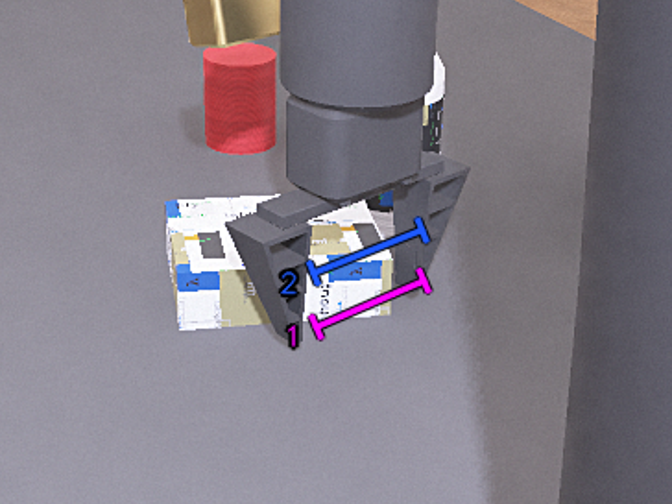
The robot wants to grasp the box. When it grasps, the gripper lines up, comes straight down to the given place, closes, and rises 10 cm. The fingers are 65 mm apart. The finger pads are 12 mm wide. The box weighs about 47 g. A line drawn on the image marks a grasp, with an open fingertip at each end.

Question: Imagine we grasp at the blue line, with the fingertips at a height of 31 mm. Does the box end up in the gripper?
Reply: No.
